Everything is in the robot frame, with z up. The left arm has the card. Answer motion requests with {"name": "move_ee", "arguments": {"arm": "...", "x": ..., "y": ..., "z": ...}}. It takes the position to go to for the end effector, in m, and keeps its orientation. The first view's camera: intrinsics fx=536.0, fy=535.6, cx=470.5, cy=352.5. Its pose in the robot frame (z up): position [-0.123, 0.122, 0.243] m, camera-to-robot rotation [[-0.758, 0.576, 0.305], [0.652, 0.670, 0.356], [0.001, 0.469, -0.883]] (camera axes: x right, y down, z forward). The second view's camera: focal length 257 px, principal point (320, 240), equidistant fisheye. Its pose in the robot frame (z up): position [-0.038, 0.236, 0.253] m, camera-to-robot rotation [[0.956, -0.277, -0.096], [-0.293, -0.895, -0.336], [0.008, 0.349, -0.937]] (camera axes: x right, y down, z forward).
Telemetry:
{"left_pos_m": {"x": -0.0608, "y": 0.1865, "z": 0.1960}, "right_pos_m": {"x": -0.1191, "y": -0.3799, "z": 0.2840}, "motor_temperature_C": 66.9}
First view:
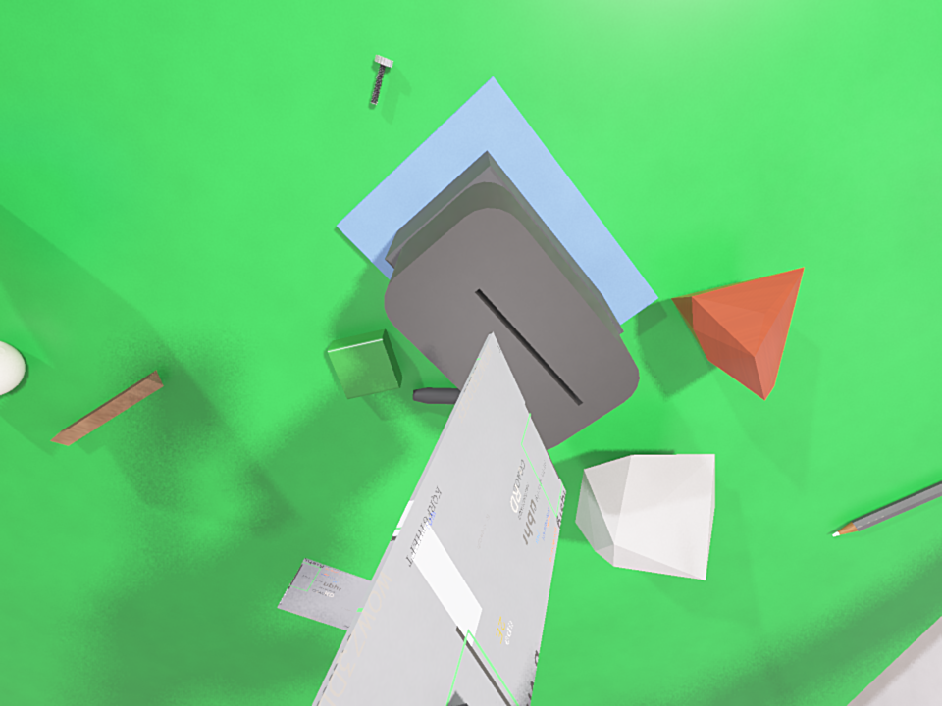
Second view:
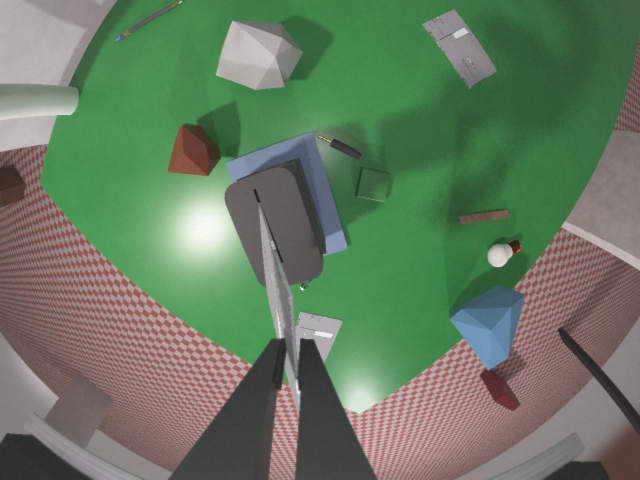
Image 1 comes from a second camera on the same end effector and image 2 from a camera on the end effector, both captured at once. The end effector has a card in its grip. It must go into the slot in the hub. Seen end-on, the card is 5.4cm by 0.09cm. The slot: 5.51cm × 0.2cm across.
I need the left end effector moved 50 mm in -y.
{"name": "move_ee", "arguments": {"arm": "left", "x": -0.0608, "y": 0.1365, "z": 0.1960}}

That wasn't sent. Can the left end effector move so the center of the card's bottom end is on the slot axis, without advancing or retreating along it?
{"name": "move_ee", "arguments": {"arm": "left", "x": -0.0640, "y": 0.1890, "z": 0.1960}}
